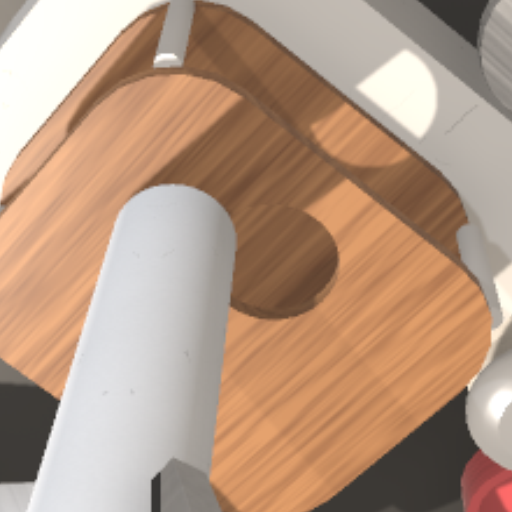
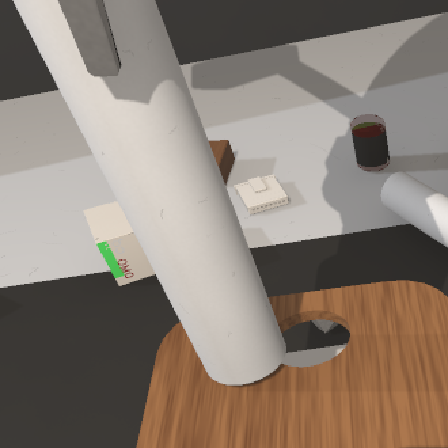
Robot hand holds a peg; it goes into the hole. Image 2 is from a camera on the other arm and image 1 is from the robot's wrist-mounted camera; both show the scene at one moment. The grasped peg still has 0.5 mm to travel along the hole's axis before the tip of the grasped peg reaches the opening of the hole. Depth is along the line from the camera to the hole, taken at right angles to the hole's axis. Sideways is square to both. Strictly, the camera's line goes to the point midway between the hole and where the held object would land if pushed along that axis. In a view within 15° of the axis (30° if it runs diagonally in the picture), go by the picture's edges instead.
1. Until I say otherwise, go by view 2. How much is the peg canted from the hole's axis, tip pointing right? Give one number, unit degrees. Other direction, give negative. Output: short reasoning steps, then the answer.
Tip at [248, 361]
50 mm back along its center line: [178, 203]
If it were straight, that would be at [184, 205]
The difference has a component of 5.7 px left
At about 4.75 px/mm, that's 5.7 / 4.75 = 1.2 mm
Its rear end leans asin(1.2 / 50) = 1° that way, so its tip points right
So: 1

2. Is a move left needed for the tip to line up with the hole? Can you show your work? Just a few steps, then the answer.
Tip at [248, 361], hole at [309, 337]
Gap along the axis ≈ 0.5 mm
Pushed straight in, it lands at [249, 362]
Its miss has a component of 65.0 px left
Scale that way ≈ 3.64 px/mm
Offset = 65.0 / 3.64 = 17.9 mm
So: No

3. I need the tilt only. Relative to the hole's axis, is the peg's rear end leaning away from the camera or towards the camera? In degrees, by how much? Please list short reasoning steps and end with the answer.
Tip at [248, 361]
50 mm back along its center line: [178, 203]
If it were straight, that would be at [184, 205]
The difference has a component of 3.0 px away from the camera
At about 2.26 px/mm, that's 3.0 / 2.26 = 1.3 mm
Its rear end leans asin(1.3 / 50) = 1° that way, so its tip points towards the camera
So: 1 degree away

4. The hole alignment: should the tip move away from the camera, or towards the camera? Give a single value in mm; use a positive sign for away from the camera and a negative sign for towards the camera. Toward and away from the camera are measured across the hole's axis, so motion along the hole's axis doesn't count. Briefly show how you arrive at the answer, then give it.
View 2: tip at [248, 361], hole at [309, 337]
View 1: tip at [175, 235], hole at [271, 263]
Let g be the gap along the axis, d the offset away from view 2's camera, and s the offset to the right in view 2
s ≈ -17.9 mm
In view 2 it looks -2.1 mm out along the axis: 0.75 g + 0.66 d + 0.04 s = -2.1
In view 1 it looks -4.3 mm out along the axis: 0.5 g - 0.78 d + 0.37 s = -4.3
Solving: g = 0.5 mm, d = -2.7 mm
So: 2.7
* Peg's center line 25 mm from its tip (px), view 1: [161, 304]
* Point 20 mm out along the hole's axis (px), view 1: [269, 323]
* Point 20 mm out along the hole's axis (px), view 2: [292, 283]
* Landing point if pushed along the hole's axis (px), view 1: [175, 234]
